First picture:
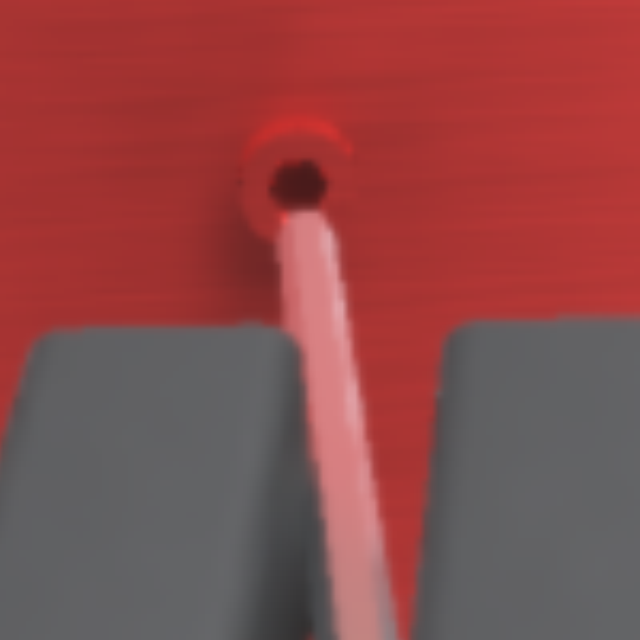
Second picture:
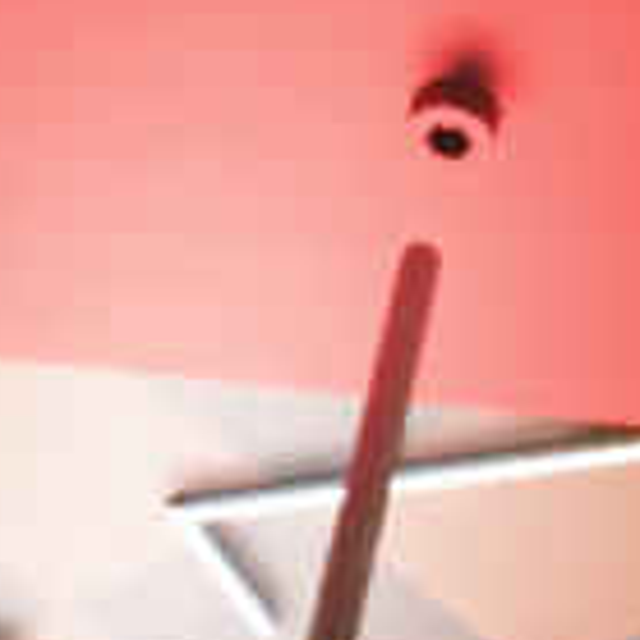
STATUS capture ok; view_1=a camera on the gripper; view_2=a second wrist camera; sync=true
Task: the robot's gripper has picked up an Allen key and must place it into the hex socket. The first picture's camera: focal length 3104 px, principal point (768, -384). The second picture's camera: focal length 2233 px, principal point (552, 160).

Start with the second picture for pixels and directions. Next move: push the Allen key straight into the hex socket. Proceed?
Yes. It's lined up and straight, so slide it straight in.
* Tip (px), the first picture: (305, 234)
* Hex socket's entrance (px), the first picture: (298, 189)
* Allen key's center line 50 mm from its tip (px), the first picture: (343, 537)
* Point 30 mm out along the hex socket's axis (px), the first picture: (317, 327)
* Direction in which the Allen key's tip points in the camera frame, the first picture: [-0.18, -0.06, 0.98]
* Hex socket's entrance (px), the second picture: (448, 142)
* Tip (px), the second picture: (422, 253)
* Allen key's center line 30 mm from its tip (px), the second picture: (345, 580)
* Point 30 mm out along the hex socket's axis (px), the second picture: (378, 435)
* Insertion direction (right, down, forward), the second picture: [0.13, -0.68, 0.72]
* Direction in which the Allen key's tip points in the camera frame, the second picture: [0.12, -0.68, 0.72]
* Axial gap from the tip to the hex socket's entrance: 12 mm
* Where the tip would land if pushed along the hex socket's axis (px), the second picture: (448, 144)
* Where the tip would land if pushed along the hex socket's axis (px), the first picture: (298, 184)
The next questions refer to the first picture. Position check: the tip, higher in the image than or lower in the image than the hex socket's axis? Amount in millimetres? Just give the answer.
0 mm
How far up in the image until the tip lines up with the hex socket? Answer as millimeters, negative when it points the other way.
0
